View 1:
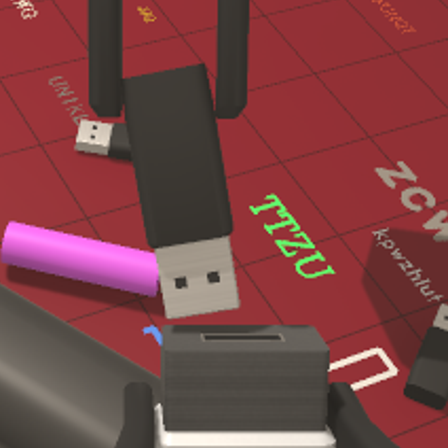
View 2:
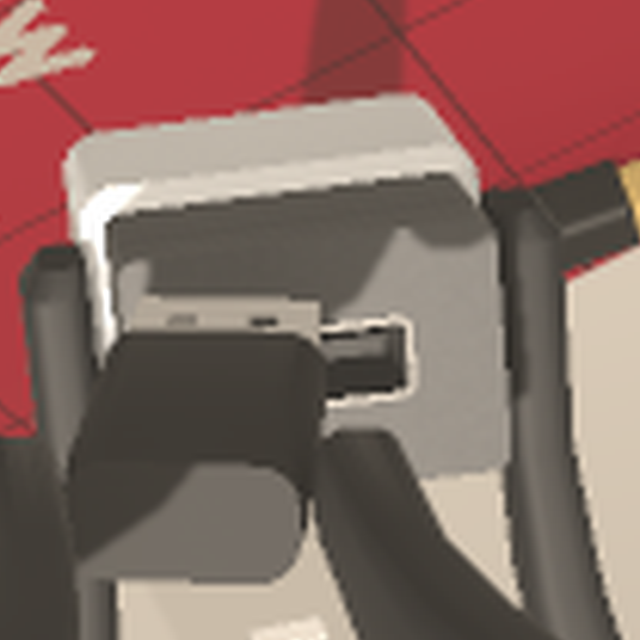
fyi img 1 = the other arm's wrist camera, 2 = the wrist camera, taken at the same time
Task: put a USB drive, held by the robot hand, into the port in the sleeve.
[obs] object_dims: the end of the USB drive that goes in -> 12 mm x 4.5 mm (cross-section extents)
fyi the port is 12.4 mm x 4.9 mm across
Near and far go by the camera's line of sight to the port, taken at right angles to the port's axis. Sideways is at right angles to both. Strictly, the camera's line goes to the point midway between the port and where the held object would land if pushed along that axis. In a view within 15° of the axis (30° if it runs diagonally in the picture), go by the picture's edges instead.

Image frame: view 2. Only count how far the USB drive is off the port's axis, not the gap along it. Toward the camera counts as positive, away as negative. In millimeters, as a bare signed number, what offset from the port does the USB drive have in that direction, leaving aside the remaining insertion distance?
6.0

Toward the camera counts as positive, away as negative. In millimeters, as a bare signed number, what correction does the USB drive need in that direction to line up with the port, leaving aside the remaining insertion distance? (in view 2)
-6.0

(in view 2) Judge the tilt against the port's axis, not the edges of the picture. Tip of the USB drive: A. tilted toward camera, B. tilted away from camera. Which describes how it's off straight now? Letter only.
B

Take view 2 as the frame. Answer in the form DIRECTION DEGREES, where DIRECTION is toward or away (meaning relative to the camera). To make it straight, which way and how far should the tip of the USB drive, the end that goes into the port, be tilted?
toward 4.5

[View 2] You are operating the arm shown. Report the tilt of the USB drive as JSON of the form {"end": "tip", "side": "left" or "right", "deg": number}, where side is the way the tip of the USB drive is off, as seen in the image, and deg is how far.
{"end": "tip", "side": "right", "deg": 9.6}

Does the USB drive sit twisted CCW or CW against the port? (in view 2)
It sits twisted 6.0° CW.

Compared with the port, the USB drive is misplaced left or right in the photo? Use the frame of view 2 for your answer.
Left

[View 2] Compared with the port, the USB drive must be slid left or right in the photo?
Right
